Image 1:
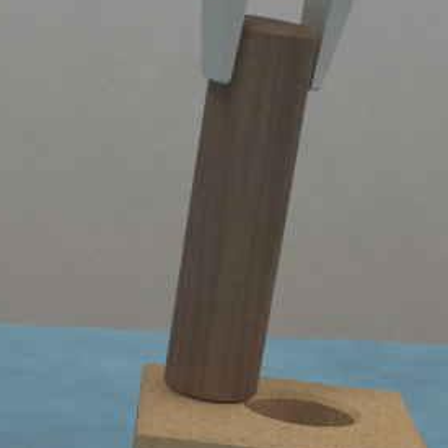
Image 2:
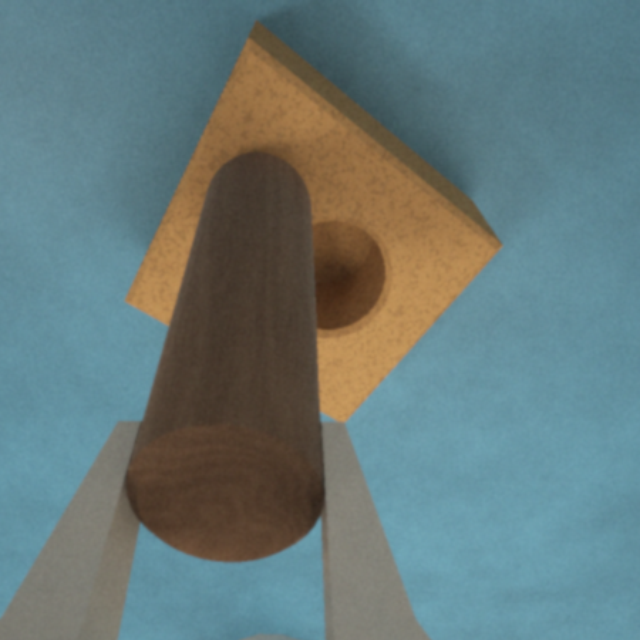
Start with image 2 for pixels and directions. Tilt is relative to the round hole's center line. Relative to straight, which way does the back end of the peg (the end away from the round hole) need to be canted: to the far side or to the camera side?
Camera side
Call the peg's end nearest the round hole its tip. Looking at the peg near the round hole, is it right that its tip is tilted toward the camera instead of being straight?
Yes
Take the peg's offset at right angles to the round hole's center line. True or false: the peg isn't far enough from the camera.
True
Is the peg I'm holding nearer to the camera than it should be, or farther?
It's nearer than it should be.
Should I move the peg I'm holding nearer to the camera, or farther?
I should move it farther.
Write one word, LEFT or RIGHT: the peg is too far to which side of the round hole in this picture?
LEFT
